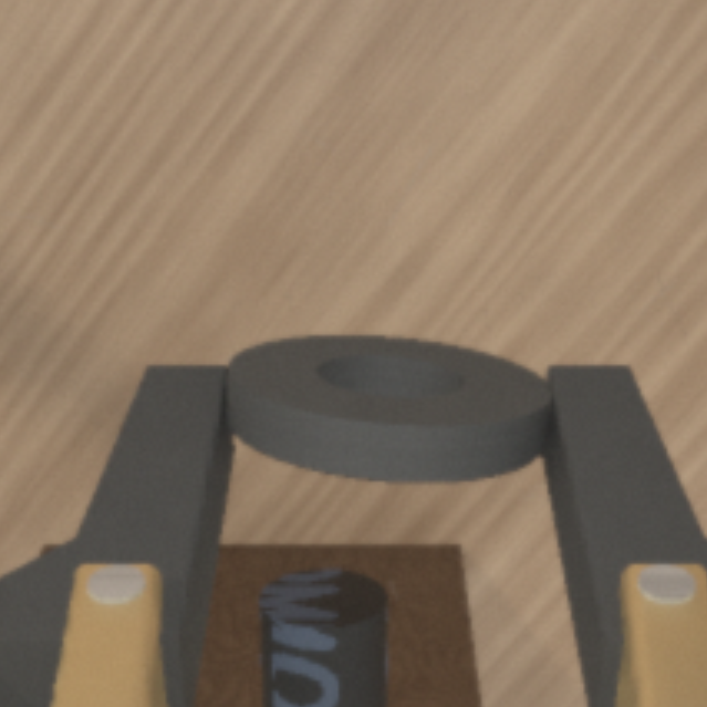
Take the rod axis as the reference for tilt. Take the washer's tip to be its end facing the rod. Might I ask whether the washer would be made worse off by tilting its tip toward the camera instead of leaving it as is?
Yes
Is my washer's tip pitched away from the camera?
No.
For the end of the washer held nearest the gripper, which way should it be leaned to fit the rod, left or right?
left
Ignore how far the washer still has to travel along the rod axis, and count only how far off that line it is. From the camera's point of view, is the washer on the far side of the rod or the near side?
The near side
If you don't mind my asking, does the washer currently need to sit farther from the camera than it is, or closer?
farther
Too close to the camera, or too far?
Too close.
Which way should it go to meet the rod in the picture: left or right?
Left
